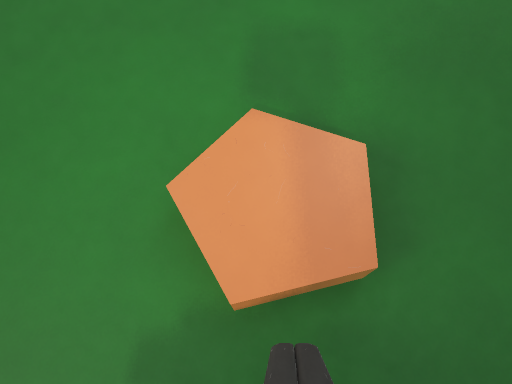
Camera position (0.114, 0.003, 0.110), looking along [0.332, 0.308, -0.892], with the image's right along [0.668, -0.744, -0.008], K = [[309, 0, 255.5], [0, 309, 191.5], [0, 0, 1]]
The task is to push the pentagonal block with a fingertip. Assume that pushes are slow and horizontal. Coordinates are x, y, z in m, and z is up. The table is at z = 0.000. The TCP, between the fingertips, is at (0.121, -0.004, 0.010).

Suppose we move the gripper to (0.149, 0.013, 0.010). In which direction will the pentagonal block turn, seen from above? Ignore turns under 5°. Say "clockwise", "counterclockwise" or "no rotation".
counterclockwise

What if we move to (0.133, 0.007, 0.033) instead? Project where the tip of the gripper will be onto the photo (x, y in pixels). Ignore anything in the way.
(297, 274)

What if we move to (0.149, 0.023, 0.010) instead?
(281, 222)

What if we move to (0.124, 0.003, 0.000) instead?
(278, 323)
